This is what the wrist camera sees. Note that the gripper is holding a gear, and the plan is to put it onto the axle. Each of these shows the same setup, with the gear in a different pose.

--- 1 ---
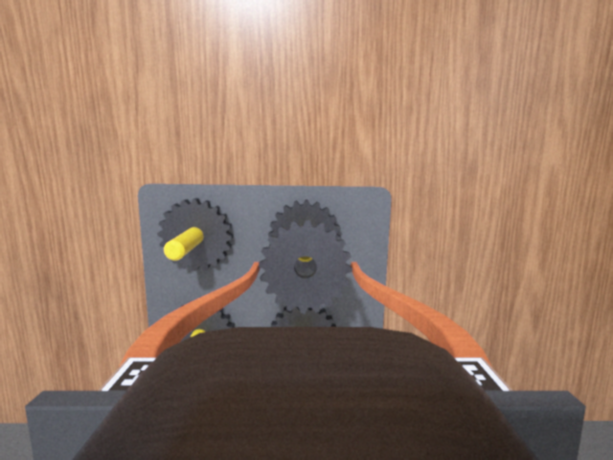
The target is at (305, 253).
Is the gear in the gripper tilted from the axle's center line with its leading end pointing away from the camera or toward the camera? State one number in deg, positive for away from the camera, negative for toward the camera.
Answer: 8

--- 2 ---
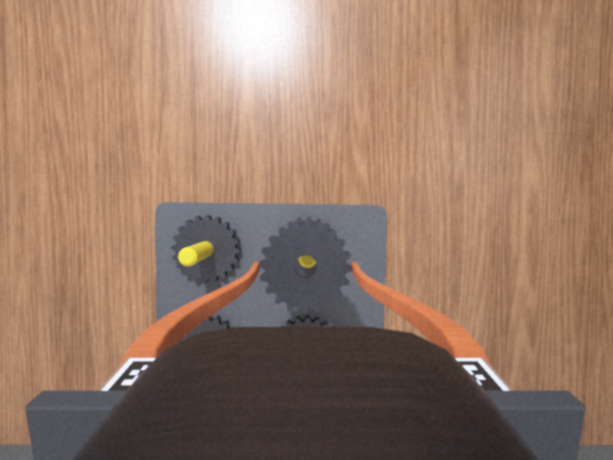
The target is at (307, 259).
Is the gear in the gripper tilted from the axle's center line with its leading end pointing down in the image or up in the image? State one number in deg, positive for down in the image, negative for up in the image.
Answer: 2

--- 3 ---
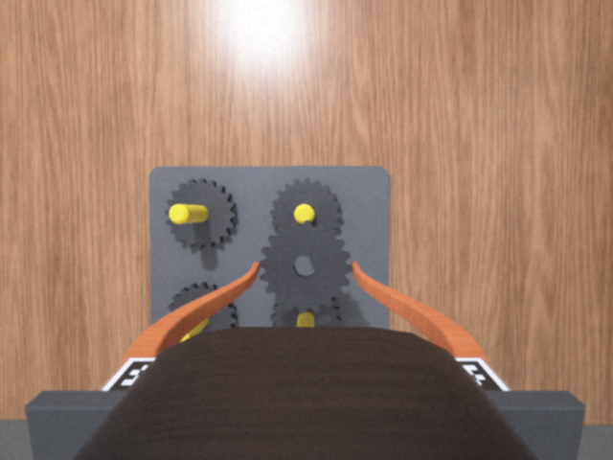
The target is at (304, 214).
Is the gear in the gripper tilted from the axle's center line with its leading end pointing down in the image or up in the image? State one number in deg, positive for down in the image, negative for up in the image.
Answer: 1

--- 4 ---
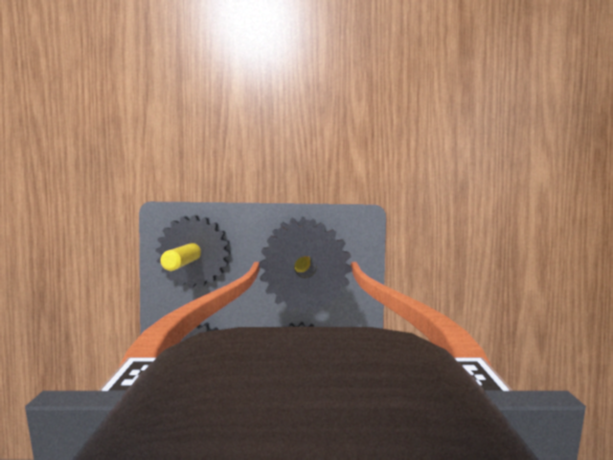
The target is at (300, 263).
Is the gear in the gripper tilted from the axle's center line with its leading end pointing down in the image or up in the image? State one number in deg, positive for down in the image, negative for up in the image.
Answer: 0

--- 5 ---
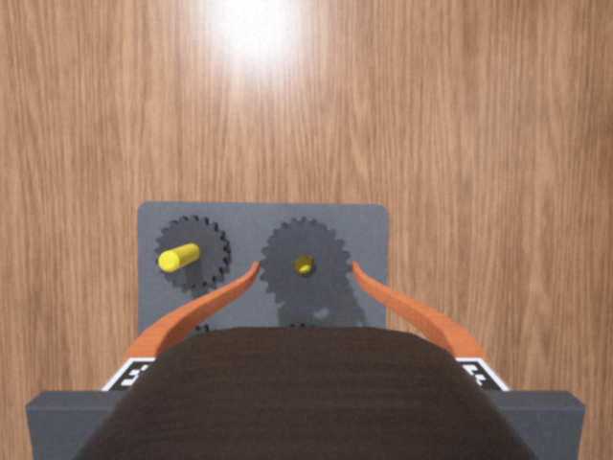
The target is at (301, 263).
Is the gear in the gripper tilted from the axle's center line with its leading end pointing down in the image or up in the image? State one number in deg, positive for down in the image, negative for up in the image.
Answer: 3

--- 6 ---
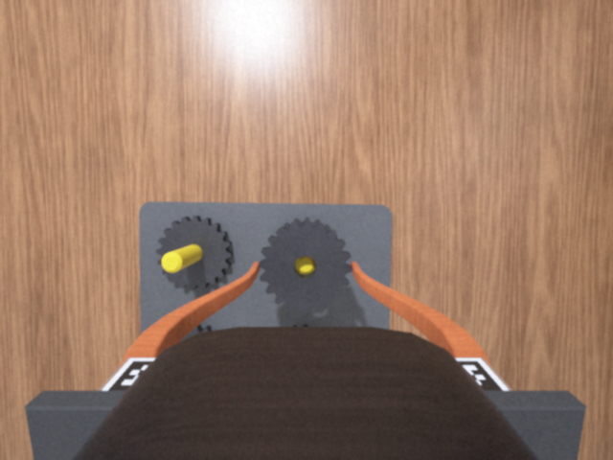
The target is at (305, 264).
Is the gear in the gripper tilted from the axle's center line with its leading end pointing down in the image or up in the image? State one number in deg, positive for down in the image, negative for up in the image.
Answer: 0

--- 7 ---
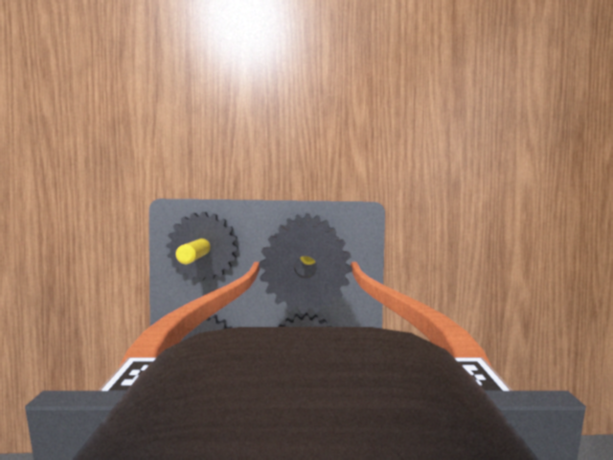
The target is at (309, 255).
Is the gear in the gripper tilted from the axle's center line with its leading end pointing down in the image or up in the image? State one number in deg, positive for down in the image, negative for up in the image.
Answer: 0

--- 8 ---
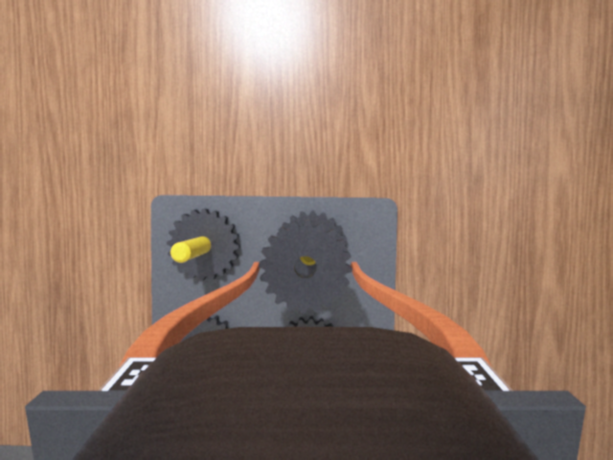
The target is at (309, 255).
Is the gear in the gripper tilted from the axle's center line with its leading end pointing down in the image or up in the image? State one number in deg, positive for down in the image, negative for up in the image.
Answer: 0
